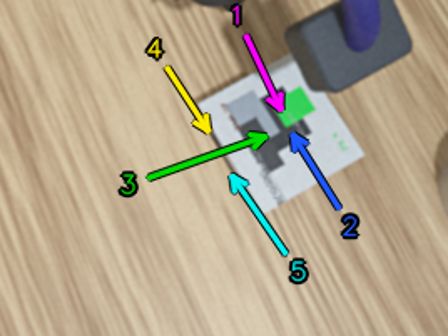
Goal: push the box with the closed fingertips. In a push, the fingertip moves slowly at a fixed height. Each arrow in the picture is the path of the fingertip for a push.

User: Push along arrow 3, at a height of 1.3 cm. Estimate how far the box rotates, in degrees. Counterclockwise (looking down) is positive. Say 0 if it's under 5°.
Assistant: 0
